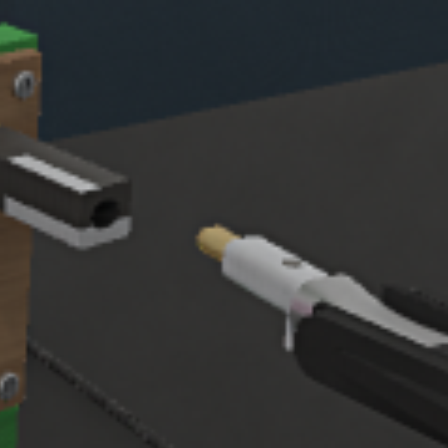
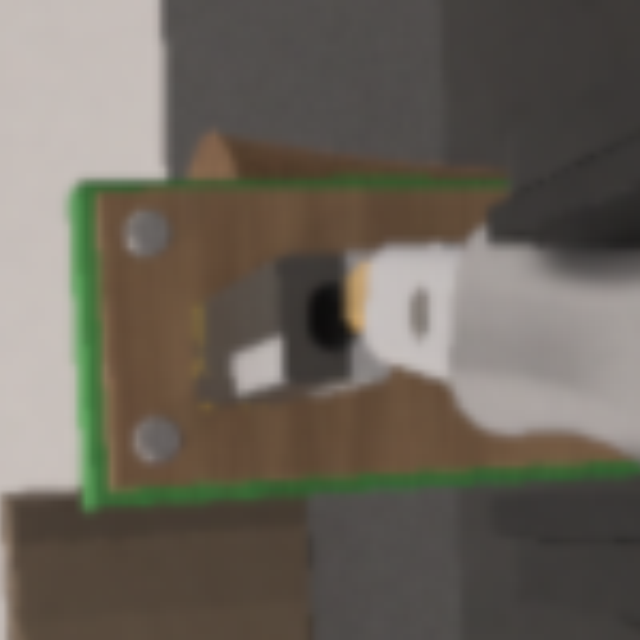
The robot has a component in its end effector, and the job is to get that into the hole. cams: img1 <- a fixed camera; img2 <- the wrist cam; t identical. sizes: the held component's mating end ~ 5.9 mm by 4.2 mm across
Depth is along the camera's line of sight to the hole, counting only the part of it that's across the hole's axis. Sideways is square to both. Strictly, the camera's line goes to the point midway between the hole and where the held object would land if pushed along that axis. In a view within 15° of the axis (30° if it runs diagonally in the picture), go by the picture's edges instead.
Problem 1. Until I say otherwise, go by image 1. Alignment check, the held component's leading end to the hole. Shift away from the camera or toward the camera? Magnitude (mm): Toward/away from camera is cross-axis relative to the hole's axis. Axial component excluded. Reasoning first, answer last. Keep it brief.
Image 1: tip at [210, 238], hole at [105, 214]
Image 2: tip at [372, 297], hole at [333, 317]
Let g be the gap along the axis, d the offset away from image 1's camera, and s the offset downward in image 1
s ≈ -3.5 mm
In image 1 it looks 18.0 mm out along the axis: 0.74 g + 0.67 d = 18.0
In image 2 it looks -0.4 mm across the axis (down is positive): -0.68 d + 0.73 s = -0.4
Solving: g = 27.2 mm, d = -3.2 mm
Answer: 3.2 mm away
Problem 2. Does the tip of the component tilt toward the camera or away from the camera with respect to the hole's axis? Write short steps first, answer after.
Tip at [210, 238]
20 mm back along its center line: [282, 279]
If it were straight, that would be at [298, 276]
The difference has a component of 12.2 px toward the camera
At about 3.82 px/mm, that's 12.2 / 3.82 = 3.2 mm
Its rear end leans asin(3.2 / 20) = 9° that way, so its tip points away from the camera
Answer: Away
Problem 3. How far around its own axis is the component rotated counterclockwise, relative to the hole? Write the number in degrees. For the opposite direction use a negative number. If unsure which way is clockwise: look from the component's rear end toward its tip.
-3
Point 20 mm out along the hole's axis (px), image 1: [183, 249]
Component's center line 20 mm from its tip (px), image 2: [458, 313]
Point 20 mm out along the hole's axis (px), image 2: [398, 292]
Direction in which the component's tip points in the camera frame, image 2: [-0.29, -0.16, 0.94]
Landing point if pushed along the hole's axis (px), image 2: [286, 331]
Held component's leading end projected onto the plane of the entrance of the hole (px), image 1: [101, 190]
